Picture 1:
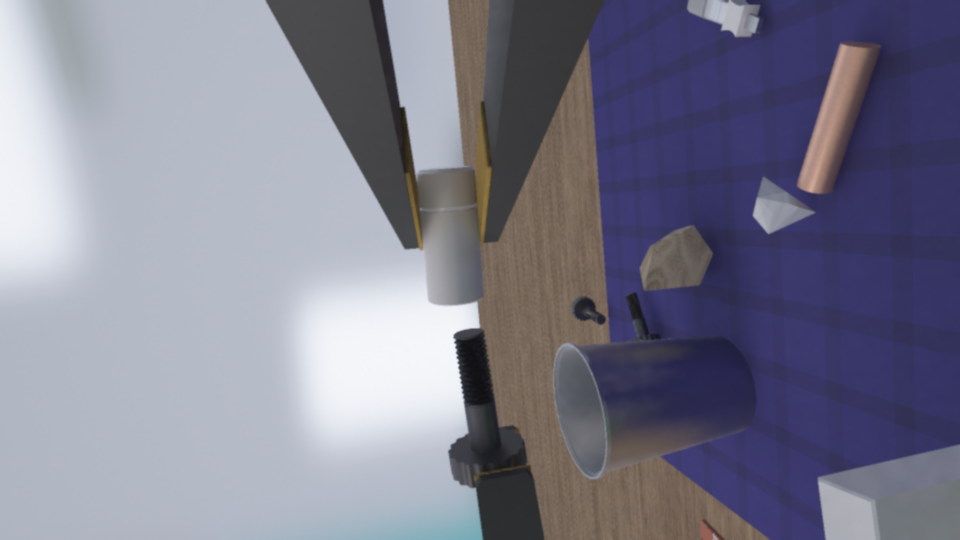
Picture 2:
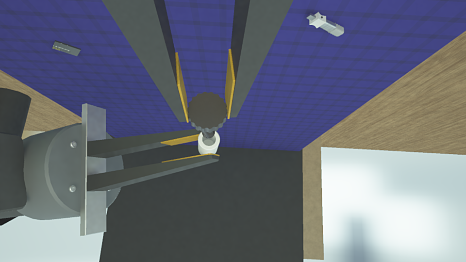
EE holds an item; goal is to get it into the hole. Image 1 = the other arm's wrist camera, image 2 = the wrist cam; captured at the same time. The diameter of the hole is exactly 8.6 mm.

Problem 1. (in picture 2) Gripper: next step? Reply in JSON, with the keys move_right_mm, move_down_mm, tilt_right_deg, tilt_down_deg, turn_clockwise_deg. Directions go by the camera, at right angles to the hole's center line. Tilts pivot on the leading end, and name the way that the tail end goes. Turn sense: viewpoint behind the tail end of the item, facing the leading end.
{"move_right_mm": 0.6, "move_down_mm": 2.3, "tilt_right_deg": 3, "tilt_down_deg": 4, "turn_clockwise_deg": 0}
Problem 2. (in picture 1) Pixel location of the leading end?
(468, 332)
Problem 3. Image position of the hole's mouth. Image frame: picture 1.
(455, 299)
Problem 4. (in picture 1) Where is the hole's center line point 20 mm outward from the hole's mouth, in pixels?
(462, 377)
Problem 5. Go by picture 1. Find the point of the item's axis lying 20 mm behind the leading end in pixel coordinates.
(480, 410)
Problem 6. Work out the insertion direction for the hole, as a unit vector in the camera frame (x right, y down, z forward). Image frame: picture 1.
[-0.07, -0.98, -0.20]
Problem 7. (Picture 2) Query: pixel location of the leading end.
(208, 132)
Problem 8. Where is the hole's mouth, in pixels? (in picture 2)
(209, 139)
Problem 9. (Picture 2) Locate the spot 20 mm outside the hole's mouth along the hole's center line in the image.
(210, 131)
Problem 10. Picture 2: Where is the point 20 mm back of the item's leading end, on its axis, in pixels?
(207, 120)
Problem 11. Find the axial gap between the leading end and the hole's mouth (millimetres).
8.4
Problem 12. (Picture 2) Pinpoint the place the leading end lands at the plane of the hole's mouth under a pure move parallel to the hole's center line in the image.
(208, 135)
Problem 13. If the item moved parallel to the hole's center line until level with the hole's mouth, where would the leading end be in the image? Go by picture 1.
(465, 298)
